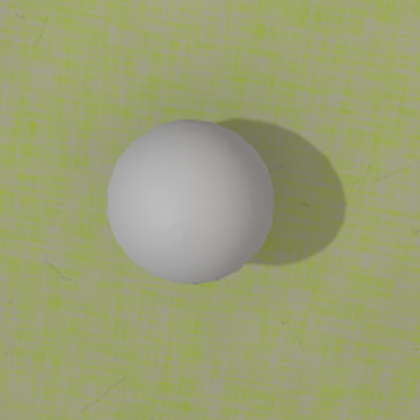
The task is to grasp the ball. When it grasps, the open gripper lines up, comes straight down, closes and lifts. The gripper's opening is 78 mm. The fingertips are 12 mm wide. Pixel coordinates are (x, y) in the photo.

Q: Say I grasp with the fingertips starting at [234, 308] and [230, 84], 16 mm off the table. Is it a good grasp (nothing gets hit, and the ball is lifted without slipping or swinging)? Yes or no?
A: Yes
